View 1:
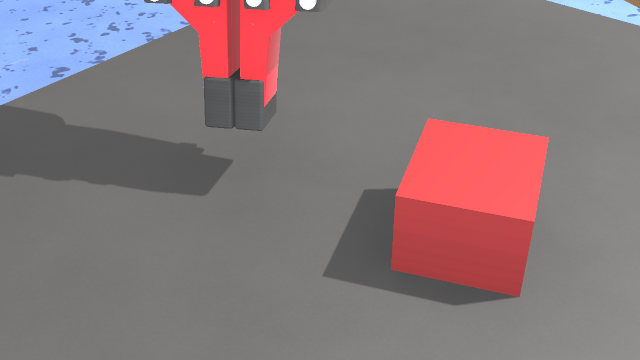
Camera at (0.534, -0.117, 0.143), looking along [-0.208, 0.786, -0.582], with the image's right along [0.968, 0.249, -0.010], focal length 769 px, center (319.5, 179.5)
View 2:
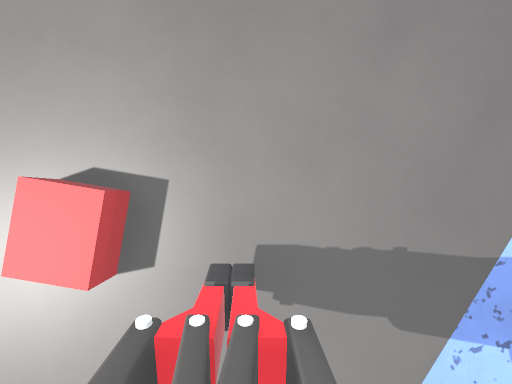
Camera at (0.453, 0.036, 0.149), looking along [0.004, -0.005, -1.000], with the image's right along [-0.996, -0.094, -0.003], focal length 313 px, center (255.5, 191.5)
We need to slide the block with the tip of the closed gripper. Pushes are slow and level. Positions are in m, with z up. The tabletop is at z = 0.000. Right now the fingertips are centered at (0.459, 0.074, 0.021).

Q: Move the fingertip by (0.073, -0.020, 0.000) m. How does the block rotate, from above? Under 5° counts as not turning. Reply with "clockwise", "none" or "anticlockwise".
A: anticlockwise

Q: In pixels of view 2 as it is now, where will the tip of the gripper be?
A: (60, 220)

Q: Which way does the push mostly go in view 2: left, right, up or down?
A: left
